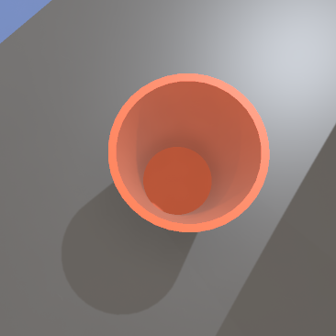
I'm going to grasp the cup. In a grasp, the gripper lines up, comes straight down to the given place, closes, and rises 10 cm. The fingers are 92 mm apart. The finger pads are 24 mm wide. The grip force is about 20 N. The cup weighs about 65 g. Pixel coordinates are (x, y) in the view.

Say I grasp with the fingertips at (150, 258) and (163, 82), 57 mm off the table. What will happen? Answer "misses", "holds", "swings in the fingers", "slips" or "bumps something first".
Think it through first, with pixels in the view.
Way in: clear.
The fingers overlap it by 49 mm from their tips.
Width at the pads: 64 mm
Once gripped, the pads press on it head-on.
Weight: about 65 g
Center of mass: (181, 169), 14 mm horizontally from the middle of where it's gripped
The pads can hold that.
Answer: holds
